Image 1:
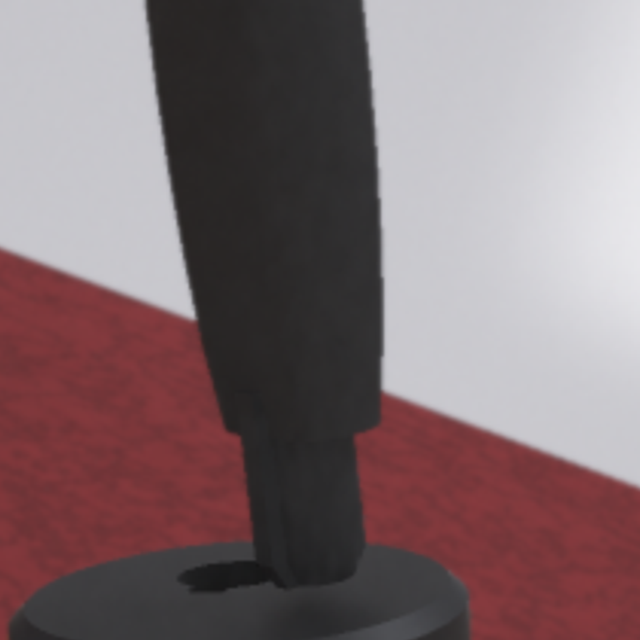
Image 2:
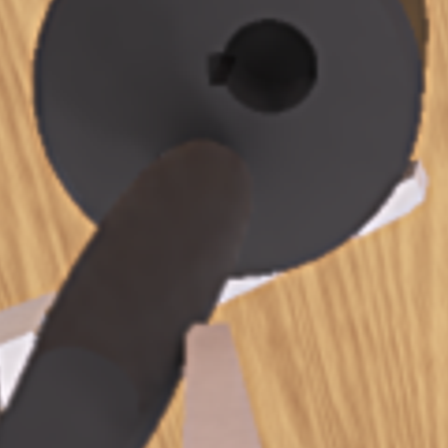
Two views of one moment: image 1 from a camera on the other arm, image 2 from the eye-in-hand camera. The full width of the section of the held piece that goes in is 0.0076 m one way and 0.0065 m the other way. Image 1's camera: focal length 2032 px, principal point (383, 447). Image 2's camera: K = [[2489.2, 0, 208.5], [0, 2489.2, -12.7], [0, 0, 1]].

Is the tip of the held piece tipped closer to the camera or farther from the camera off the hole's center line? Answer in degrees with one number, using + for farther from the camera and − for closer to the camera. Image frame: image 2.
1
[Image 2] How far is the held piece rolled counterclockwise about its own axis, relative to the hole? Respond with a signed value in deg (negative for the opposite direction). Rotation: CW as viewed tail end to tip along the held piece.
-29
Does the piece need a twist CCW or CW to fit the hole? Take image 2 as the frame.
It needs a 29° twist CCW.
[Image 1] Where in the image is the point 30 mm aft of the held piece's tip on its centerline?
(264, 105)
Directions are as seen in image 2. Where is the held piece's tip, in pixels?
(211, 179)
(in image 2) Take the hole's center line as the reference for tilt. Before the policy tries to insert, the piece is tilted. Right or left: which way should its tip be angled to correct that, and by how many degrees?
Left, 3 degrees
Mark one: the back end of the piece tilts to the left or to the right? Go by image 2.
left
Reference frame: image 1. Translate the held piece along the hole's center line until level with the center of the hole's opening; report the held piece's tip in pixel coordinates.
(320, 597)
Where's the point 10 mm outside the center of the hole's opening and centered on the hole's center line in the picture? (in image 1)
(221, 429)
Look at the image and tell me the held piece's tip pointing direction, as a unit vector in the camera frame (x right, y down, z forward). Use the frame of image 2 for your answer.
[0.14, -0.17, 0.98]
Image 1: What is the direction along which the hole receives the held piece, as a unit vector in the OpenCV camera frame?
[0.05, 0.98, 0.18]
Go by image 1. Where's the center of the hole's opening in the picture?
(231, 574)
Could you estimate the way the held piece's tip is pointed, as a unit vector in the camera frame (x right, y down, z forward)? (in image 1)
[0.10, 0.97, 0.20]
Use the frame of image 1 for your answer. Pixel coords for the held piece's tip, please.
(319, 576)
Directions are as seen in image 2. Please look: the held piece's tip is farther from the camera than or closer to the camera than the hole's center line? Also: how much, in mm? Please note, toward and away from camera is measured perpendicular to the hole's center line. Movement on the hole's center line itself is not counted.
Farther, 9.6 mm
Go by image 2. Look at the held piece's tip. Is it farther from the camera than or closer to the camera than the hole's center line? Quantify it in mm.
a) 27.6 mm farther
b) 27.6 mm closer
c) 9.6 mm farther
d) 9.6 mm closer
c
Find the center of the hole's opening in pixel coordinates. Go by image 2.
(269, 66)
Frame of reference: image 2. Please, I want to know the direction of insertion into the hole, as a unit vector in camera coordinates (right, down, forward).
[0.10, -0.21, 0.97]
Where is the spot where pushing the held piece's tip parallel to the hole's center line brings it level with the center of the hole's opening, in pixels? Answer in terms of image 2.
(213, 174)
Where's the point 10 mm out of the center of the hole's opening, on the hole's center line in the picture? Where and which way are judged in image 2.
(258, 99)
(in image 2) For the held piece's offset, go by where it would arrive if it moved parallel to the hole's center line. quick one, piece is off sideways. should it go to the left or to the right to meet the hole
to the right
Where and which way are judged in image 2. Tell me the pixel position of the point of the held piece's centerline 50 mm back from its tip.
(87, 394)
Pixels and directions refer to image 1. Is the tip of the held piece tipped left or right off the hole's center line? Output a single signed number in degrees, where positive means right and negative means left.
3
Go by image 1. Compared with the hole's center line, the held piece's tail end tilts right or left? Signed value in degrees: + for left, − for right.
3
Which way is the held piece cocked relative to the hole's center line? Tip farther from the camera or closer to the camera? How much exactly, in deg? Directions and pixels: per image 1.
Farther, 1 deg
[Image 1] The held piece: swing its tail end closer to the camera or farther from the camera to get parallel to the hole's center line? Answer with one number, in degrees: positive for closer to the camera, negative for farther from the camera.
-1
